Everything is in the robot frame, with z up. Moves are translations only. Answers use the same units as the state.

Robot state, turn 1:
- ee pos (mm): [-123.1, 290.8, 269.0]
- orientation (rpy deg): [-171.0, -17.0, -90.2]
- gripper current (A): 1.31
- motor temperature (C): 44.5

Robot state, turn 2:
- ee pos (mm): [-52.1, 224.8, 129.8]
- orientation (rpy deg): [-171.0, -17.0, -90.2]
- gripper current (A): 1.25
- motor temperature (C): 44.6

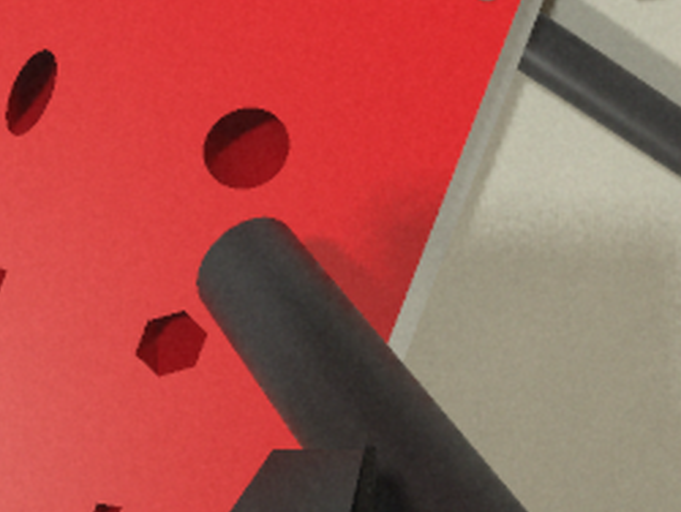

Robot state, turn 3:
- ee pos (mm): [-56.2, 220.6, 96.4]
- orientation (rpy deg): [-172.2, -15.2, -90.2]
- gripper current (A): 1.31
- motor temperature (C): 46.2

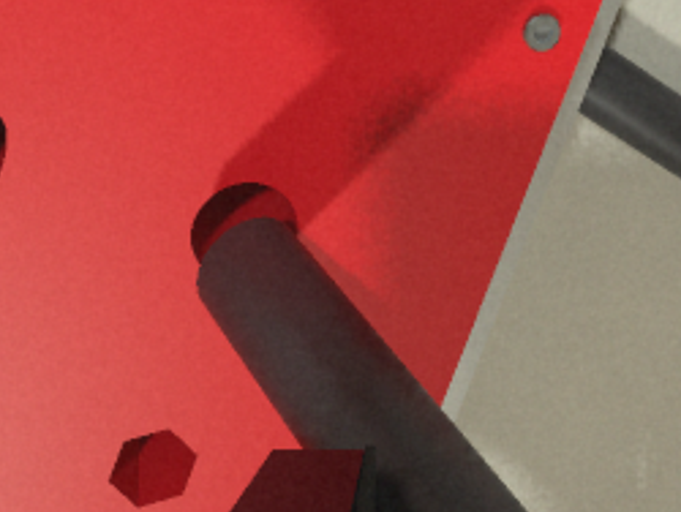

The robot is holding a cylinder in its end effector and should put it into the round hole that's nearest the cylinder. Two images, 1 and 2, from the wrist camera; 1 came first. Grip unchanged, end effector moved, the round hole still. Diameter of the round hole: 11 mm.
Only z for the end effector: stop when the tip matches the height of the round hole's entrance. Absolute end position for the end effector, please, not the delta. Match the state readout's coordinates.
[-56.2, 220.6, 91.0]
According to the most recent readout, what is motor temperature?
46.2 C
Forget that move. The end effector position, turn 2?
[-52.1, 224.8, 129.8]
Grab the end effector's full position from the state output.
[-56.2, 220.6, 96.4]
